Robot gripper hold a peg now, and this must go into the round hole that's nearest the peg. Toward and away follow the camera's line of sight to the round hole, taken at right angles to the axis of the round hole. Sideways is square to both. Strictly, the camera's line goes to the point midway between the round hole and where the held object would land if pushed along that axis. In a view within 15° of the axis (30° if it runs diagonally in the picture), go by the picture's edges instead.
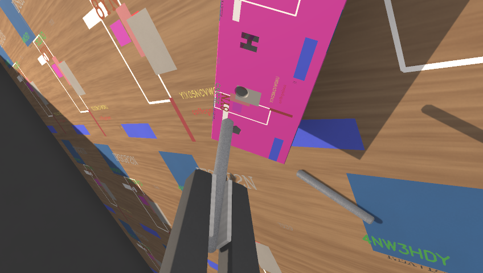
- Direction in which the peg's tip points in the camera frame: [0.10, -0.84, 0.54]
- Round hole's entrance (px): [241, 92]
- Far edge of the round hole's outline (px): [239, 96]
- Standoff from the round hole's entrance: 18 mm
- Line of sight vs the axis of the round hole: 44°
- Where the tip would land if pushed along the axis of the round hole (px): [242, 93]

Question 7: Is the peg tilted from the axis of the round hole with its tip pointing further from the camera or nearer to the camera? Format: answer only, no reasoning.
Nearer

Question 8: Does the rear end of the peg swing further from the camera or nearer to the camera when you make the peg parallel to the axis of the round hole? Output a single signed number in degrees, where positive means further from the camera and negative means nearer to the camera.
-4
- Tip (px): [228, 120]
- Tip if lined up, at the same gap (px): [226, 119]
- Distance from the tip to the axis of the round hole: 1 mm
